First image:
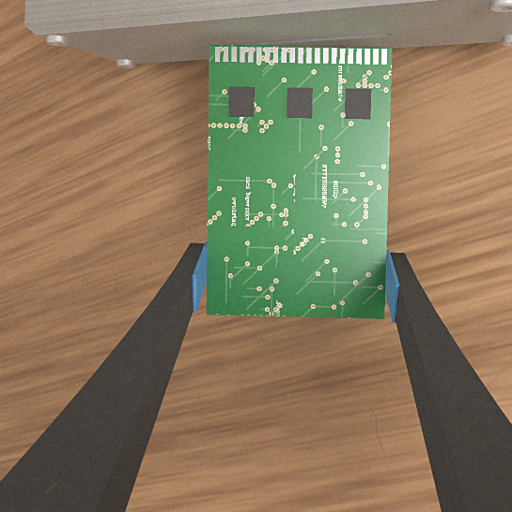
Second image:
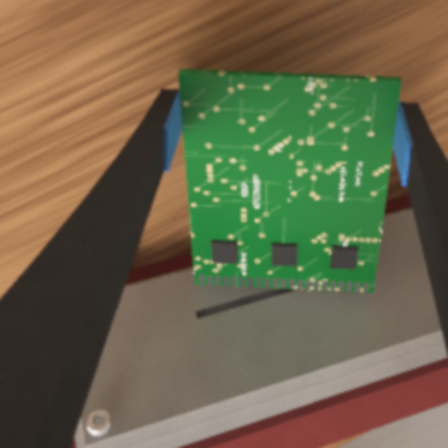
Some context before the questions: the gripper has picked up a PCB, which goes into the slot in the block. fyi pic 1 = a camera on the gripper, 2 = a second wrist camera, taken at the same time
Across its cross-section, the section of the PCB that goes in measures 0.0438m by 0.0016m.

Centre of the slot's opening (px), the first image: (301, 40)
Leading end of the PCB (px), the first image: (300, 46)
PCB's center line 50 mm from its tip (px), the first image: (296, 252)
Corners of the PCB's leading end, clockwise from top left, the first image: (210, 44), (390, 47), (389, 48), (211, 46)
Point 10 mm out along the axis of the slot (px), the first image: (299, 82)
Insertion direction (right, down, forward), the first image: [0.04, -1.00, 0.00]
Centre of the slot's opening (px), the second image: (283, 289)
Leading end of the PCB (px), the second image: (283, 286)
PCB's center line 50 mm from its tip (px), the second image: (287, 135)
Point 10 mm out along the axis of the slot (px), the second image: (284, 265)
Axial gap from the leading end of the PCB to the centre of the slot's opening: 1.5 mm
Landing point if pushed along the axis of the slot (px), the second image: (283, 289)
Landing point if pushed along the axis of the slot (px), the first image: (300, 40)

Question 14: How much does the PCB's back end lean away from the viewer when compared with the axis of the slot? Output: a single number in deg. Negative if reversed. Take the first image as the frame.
3.4

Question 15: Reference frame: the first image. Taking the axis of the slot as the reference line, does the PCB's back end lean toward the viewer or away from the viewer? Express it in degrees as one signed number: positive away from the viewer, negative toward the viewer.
3.4

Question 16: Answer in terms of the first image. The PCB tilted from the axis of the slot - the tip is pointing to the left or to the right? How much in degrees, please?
Left, 0.9°

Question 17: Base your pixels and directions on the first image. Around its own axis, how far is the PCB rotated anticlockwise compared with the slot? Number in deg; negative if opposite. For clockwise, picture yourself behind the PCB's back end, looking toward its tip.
-21.7

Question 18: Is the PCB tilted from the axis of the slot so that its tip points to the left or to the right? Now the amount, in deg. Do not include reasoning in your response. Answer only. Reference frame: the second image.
Right, 0.9°
